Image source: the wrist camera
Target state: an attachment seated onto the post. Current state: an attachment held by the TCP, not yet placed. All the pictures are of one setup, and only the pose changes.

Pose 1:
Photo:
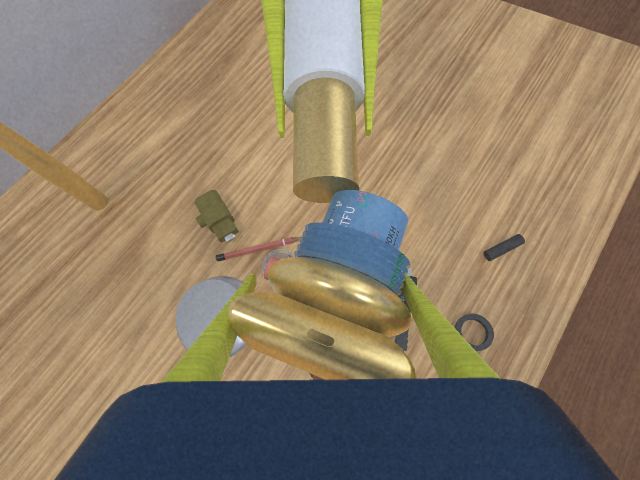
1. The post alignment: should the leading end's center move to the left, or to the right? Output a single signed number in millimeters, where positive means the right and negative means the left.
-16
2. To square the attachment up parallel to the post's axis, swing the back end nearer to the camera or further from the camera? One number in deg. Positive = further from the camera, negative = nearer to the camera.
3
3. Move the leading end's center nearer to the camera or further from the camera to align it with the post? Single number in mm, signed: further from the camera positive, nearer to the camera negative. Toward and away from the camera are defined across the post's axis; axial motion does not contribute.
-8
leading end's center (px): (369,210)
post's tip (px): (326,190)
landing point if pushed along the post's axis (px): (368,196)
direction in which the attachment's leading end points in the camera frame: [0.36, -0.90, 0.26]
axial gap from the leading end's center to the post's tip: 6 mm

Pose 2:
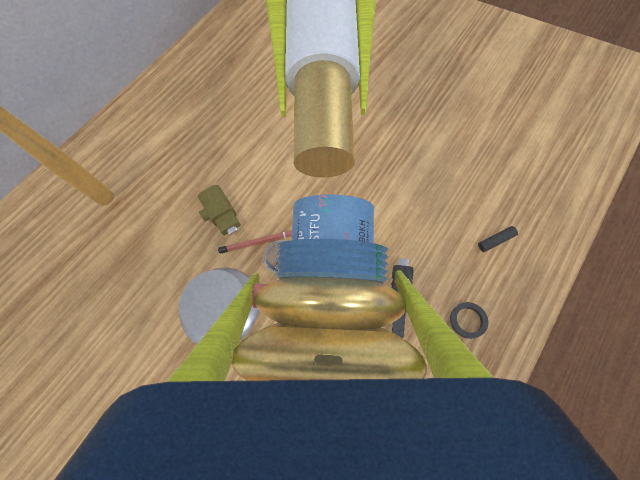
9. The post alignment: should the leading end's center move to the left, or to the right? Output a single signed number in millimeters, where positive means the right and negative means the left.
-3
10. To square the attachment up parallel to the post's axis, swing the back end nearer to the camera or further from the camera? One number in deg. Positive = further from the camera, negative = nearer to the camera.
-7
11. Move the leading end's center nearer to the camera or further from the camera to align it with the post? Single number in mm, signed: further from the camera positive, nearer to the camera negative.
3
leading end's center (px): (333,206)
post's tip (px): (324,163)
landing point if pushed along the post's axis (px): (332,159)
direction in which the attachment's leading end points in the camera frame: [0.04, -0.98, 0.18]
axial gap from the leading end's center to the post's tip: 20 mm

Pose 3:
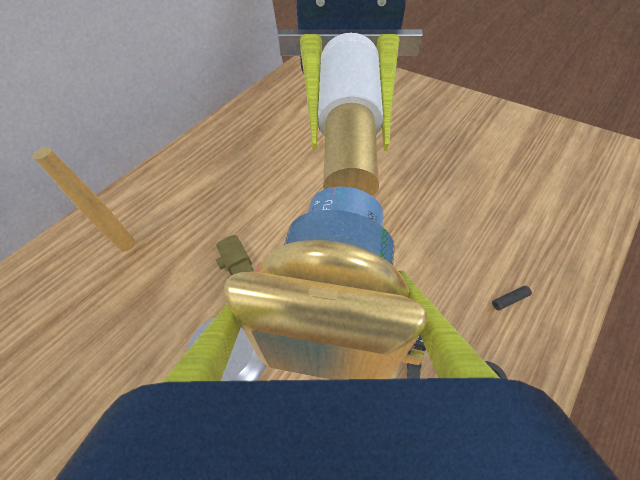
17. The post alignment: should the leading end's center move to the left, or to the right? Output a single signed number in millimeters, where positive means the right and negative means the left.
2
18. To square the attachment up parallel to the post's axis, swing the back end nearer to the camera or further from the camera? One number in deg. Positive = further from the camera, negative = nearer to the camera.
5
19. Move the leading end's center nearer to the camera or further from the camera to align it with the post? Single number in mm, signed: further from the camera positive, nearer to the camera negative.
4
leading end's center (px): (346,212)
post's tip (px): (350,186)
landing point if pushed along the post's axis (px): (345,181)
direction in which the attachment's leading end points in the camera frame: [0.18, -0.81, 0.55]
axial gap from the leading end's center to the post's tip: 16 mm

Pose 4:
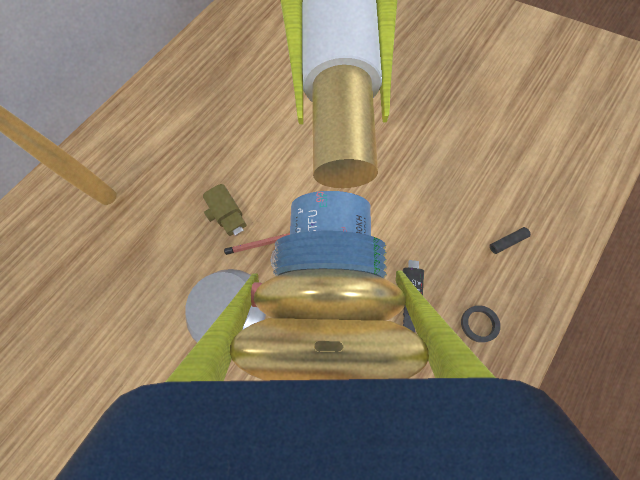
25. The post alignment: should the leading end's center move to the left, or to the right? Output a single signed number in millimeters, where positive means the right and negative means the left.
6
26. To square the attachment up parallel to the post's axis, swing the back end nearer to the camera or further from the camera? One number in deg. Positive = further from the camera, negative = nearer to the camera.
0
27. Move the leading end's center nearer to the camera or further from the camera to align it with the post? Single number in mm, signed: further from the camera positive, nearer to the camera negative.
-4
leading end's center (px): (330,206)
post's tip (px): (345,174)
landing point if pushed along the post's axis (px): (330,180)
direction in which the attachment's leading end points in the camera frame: [0.02, -0.96, 0.28]
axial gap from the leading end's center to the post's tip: 11 mm

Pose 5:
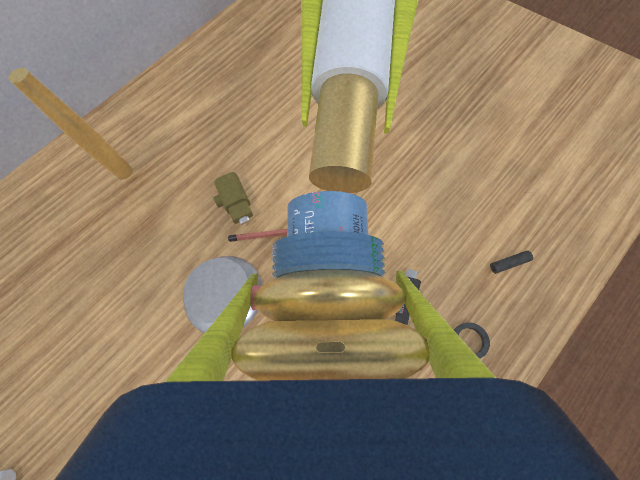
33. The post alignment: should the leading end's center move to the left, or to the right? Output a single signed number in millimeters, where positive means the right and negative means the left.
4
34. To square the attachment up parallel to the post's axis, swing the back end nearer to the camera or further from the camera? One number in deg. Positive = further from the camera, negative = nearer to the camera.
1
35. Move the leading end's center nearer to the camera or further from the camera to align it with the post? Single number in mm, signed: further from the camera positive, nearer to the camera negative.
0
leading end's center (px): (327,206)
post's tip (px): (339,180)
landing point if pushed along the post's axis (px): (330,180)
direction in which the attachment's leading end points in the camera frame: [-0.01, -0.96, 0.27]
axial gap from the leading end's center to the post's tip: 11 mm

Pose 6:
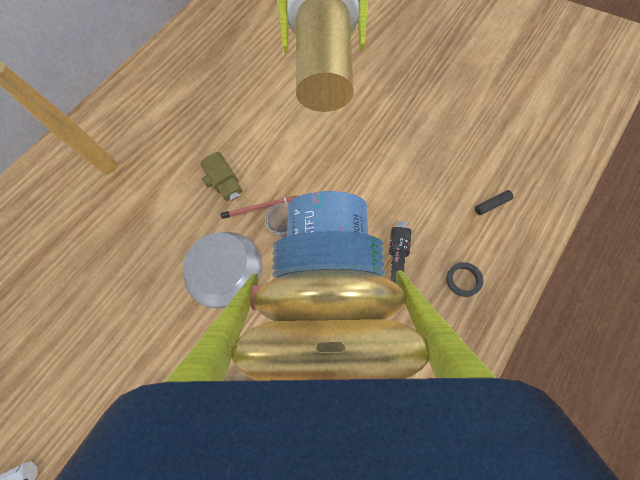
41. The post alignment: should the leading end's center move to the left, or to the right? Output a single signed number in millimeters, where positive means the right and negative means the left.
0
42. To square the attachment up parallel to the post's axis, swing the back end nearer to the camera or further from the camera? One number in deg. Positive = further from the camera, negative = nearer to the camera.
0
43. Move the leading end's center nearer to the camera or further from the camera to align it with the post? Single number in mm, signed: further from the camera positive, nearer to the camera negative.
0
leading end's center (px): (327,206)
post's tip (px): (324,93)
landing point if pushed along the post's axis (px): (324,93)
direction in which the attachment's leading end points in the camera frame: [-0.01, -0.96, 0.27]
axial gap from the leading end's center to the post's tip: 52 mm

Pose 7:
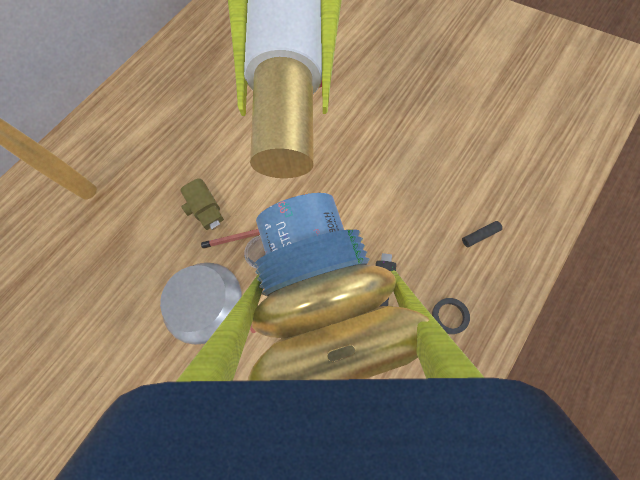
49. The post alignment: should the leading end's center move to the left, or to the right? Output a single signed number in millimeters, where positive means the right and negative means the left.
-5
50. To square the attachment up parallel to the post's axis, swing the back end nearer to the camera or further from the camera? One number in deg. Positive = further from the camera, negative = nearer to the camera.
-2
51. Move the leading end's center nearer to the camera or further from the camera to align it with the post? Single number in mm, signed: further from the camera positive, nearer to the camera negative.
0
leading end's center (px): (295,210)
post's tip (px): (282,164)
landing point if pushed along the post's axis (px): (295,165)
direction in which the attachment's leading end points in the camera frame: [-0.30, -0.93, 0.19]
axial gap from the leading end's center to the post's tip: 19 mm

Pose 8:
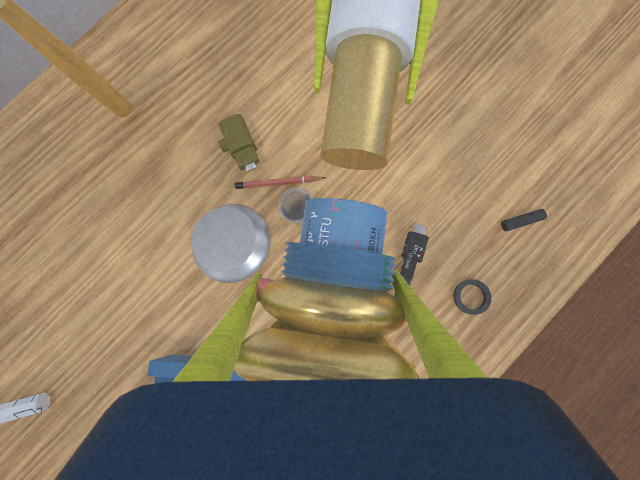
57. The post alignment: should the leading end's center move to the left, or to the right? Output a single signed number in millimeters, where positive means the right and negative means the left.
0
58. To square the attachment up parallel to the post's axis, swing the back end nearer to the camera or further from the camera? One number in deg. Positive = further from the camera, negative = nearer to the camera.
1
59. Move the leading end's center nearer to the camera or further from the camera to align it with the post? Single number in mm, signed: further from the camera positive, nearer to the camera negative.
-3
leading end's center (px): (346,207)
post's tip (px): (353,160)
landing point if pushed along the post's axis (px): (352,162)
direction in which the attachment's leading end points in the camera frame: [0.14, -0.99, 0.08]
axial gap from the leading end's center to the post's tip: 17 mm
